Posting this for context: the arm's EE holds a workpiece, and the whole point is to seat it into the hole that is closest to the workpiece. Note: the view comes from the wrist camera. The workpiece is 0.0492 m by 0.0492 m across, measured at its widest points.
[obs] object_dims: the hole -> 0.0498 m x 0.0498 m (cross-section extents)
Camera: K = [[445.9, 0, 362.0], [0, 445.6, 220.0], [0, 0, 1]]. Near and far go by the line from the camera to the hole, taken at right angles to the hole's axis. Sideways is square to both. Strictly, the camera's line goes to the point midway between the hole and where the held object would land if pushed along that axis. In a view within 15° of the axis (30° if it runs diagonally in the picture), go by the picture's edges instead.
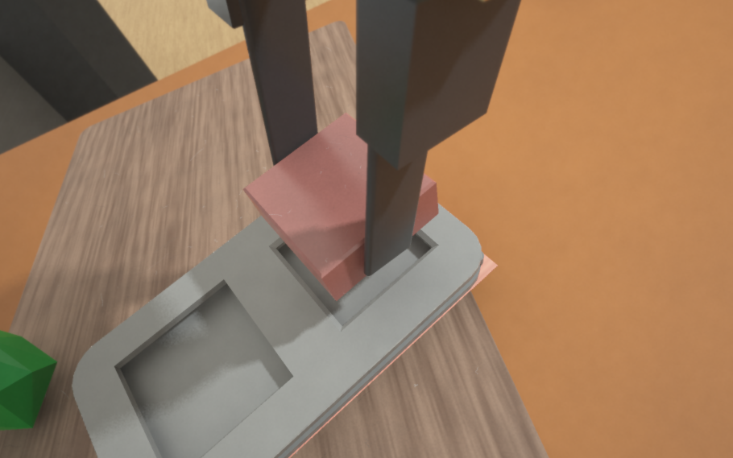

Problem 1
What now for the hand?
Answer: Move the workpiece 3.7 mm to the left and 2.0 mm away from the viewer. Then slide it straight in.

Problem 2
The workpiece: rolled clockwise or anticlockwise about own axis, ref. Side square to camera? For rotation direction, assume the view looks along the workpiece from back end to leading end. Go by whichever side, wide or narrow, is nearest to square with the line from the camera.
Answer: Anticlockwise

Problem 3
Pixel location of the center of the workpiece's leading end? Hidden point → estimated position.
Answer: (347, 216)

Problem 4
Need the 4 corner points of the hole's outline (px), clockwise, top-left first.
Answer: (274, 246), (357, 179), (432, 245), (341, 324)

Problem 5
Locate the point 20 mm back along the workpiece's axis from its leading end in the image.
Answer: (335, 187)

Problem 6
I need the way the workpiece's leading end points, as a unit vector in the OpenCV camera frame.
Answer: [0.18, 0.51, 0.84]

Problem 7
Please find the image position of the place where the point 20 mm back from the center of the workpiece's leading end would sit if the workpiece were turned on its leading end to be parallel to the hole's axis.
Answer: (335, 187)

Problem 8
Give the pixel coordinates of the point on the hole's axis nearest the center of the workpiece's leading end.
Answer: (337, 216)

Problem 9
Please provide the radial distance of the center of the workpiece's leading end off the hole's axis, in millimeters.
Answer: 4.3 mm
